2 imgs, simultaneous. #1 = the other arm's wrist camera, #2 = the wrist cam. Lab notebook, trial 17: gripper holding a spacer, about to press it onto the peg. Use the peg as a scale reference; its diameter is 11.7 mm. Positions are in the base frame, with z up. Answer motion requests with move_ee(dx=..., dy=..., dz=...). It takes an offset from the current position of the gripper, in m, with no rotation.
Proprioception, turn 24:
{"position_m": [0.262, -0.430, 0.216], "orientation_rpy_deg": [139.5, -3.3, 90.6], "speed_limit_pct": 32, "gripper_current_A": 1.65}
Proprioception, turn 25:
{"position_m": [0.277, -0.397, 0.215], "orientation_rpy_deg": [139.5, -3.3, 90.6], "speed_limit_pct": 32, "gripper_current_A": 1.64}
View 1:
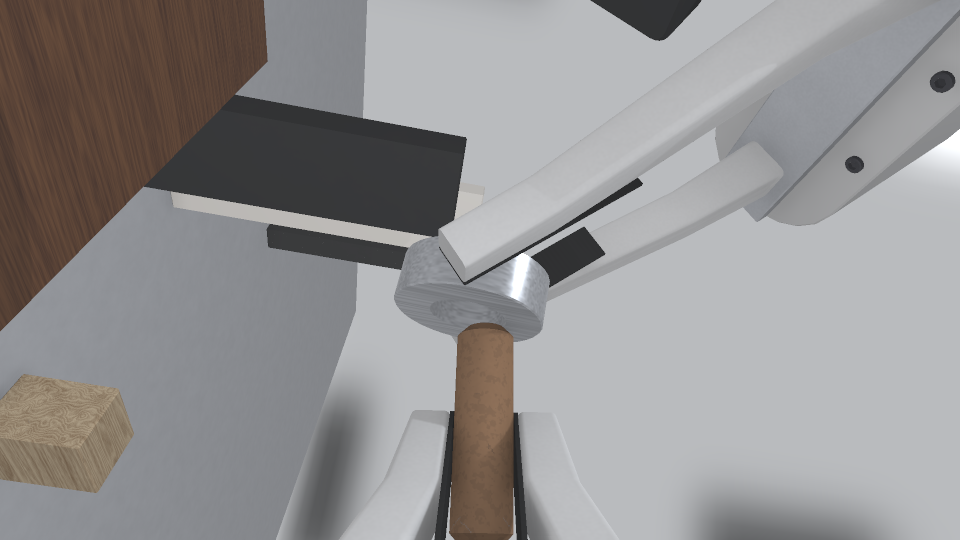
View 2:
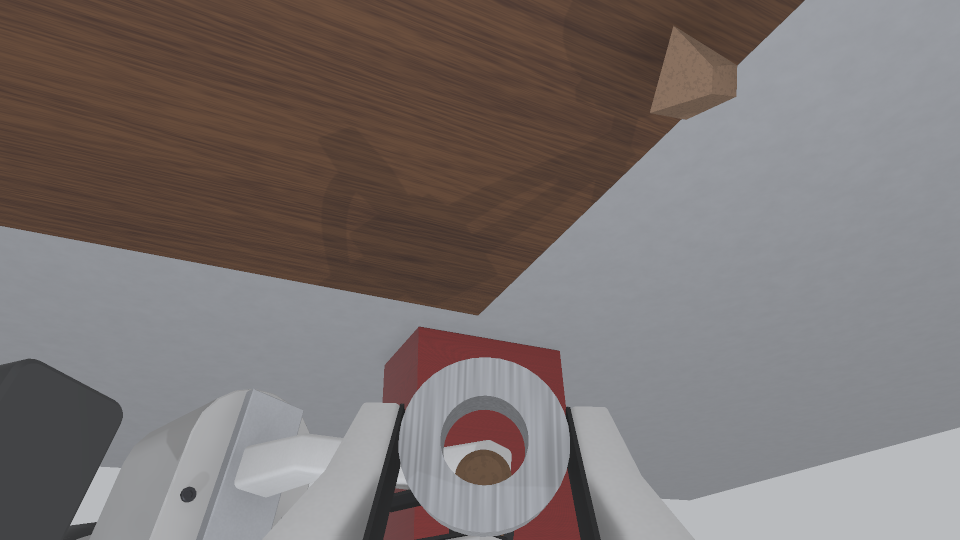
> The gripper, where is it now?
[0.277, -0.397, 0.215]

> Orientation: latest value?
[139.5, -3.3, 90.6]
